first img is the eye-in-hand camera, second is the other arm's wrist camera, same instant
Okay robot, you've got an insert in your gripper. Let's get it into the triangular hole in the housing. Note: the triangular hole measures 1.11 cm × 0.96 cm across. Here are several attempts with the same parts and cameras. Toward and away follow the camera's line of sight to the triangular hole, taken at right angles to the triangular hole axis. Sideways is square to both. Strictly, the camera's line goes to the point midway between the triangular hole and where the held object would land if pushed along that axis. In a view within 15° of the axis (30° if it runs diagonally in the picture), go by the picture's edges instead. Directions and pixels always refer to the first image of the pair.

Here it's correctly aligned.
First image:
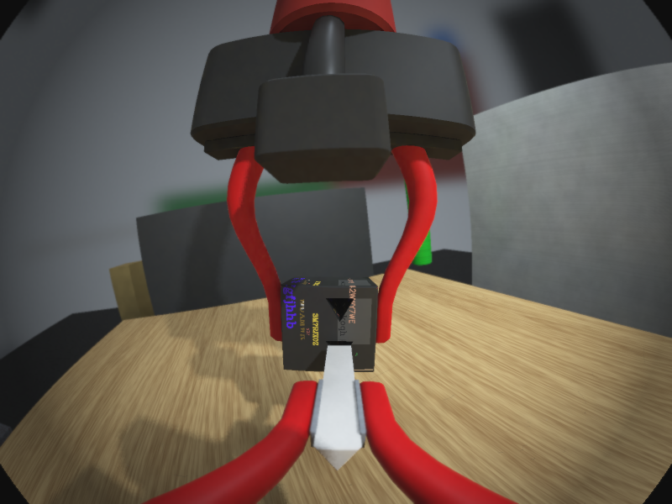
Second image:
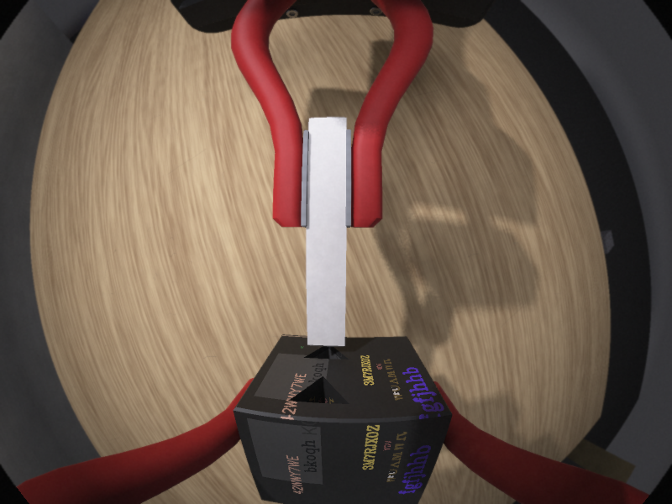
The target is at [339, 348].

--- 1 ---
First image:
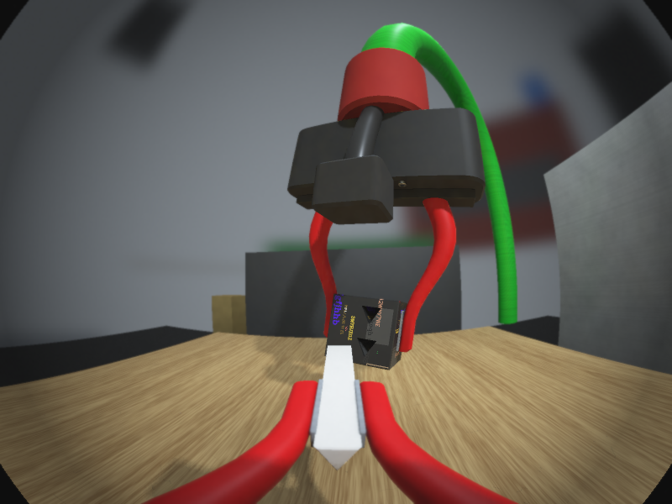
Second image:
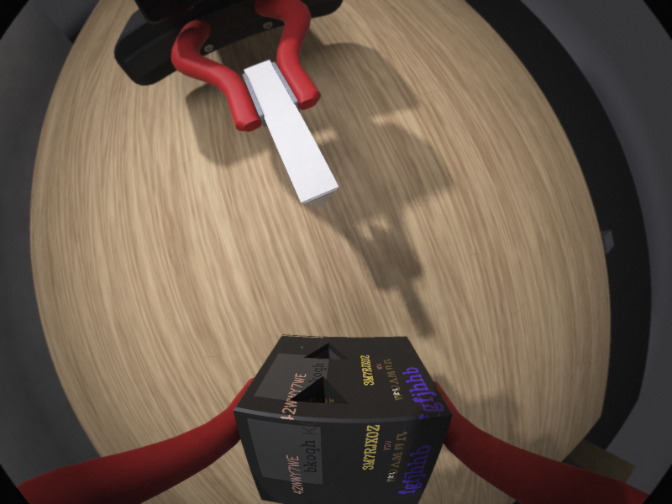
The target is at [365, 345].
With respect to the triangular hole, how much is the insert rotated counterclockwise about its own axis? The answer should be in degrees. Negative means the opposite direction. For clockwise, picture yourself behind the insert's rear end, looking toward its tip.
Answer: 5
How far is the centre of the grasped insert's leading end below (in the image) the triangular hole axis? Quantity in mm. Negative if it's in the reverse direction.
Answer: -1
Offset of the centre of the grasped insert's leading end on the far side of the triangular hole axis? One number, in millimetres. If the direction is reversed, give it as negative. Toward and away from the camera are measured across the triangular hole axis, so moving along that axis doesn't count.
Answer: -2
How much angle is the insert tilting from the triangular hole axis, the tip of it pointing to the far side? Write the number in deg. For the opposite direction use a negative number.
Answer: 18

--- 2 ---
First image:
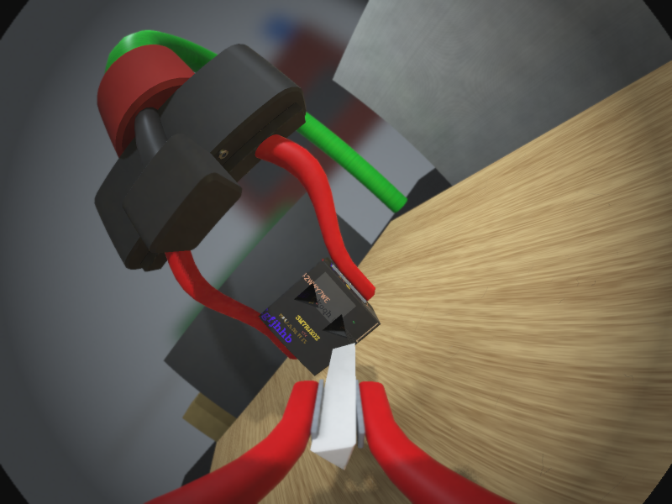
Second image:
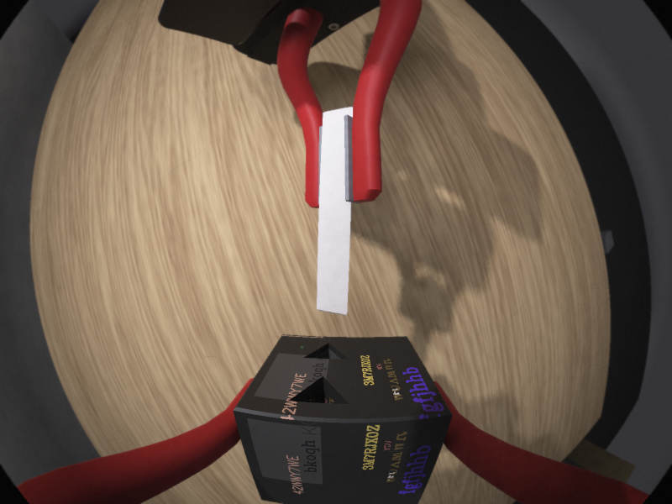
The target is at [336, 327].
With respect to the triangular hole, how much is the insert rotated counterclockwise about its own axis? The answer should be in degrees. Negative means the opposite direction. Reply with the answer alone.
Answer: -24
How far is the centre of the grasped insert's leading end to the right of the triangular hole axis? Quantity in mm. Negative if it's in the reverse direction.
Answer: 4
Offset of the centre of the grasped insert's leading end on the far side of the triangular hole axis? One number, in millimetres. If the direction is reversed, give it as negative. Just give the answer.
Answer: 7
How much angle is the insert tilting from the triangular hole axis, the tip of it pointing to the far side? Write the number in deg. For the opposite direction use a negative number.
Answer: 0

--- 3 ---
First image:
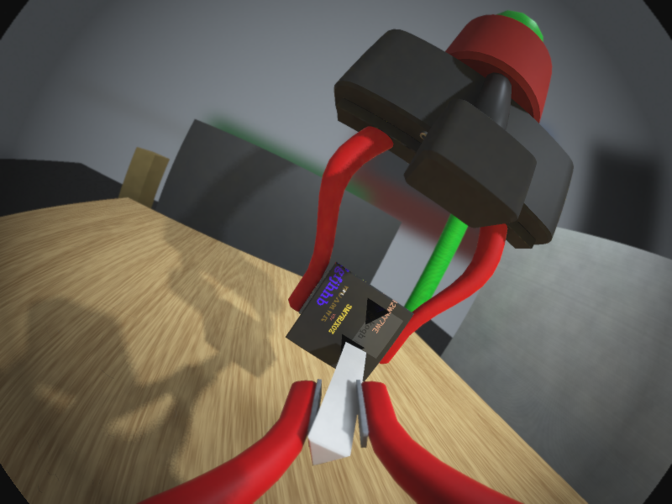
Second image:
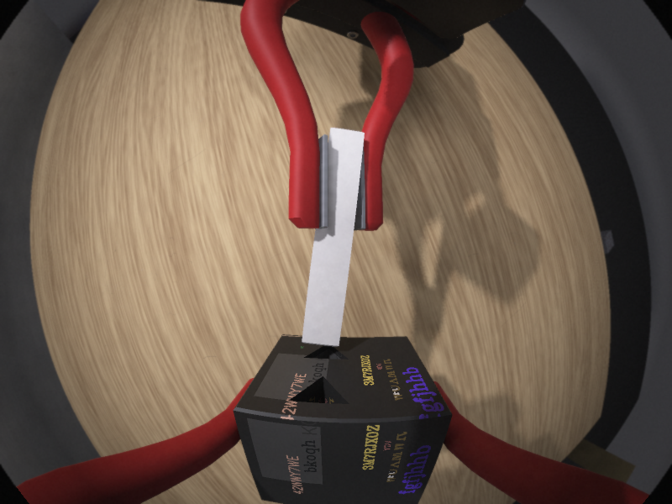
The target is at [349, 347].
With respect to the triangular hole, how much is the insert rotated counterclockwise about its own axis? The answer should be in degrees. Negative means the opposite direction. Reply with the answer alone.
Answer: 6
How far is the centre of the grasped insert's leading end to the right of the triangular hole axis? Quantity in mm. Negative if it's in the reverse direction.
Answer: 1
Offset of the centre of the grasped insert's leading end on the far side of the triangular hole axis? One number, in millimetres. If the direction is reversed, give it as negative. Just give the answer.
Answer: 1
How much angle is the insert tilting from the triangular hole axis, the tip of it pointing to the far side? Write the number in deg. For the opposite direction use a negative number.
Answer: -1
